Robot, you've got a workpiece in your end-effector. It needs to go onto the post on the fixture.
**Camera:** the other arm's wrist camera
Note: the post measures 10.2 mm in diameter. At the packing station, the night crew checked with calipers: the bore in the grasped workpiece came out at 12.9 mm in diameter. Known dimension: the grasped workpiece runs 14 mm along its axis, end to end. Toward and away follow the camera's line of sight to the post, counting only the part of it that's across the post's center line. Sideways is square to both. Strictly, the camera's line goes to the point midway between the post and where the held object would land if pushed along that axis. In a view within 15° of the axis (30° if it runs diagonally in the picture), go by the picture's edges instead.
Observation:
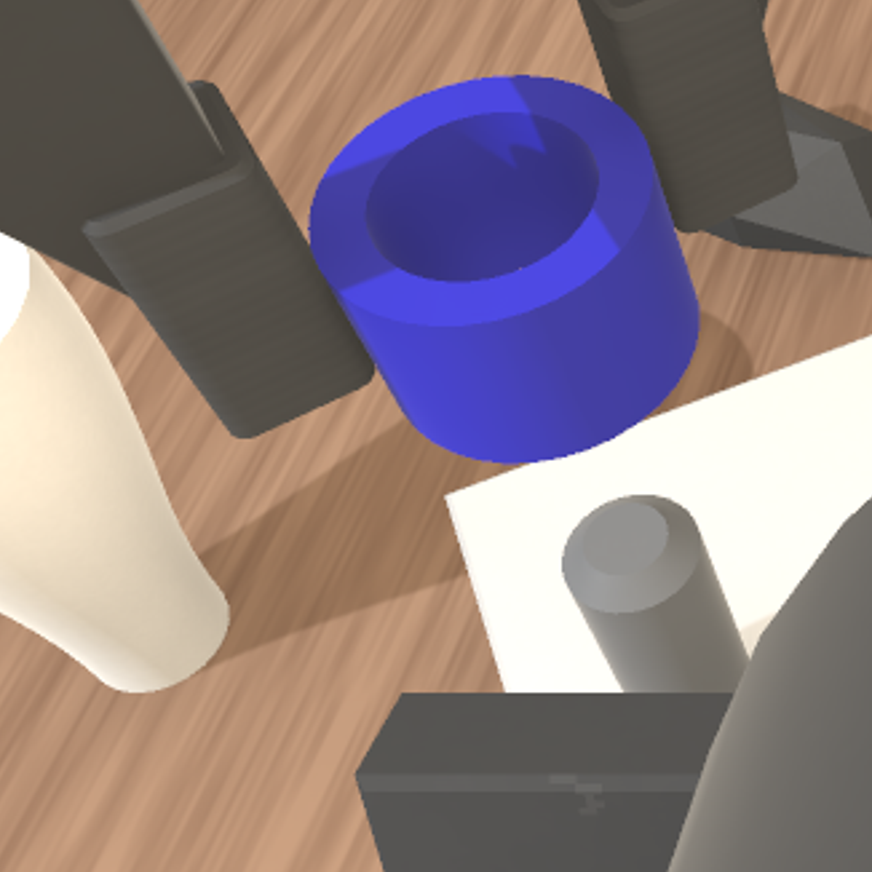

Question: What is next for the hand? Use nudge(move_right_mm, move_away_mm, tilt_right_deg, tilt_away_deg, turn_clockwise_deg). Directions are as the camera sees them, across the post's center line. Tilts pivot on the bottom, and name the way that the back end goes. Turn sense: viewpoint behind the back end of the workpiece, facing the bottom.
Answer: nudge(-0.7, -0.1, 0, 0, 0)
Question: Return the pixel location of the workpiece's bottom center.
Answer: [547, 339]
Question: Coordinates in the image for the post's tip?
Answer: [625, 538]
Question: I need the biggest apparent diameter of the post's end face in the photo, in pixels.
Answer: 88
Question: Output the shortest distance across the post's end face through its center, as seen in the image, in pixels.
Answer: 69
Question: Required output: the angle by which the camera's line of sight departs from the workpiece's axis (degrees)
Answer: 40
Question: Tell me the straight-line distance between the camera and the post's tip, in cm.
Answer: 14.1 cm
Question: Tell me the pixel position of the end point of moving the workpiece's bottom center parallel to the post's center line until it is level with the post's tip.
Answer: [634, 533]
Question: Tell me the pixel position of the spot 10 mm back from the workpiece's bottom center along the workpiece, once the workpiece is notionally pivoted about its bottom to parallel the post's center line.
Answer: [502, 238]
